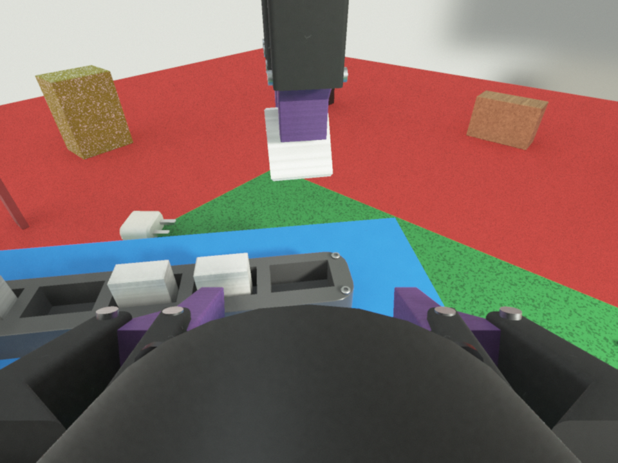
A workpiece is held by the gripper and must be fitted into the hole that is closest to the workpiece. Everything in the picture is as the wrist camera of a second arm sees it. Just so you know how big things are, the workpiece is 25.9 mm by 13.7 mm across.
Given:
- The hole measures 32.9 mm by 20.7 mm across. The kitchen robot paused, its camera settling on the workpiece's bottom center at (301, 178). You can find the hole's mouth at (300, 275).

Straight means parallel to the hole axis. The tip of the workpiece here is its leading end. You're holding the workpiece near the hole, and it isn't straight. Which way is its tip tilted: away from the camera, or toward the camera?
toward
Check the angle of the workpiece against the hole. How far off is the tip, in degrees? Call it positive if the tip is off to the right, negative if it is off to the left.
+4°
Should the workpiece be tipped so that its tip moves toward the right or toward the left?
Its tip should move toward the left.
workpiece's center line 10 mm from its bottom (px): (298, 155)
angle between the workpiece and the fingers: 29°
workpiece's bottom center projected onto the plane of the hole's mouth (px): (303, 274)
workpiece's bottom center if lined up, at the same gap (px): (298, 179)
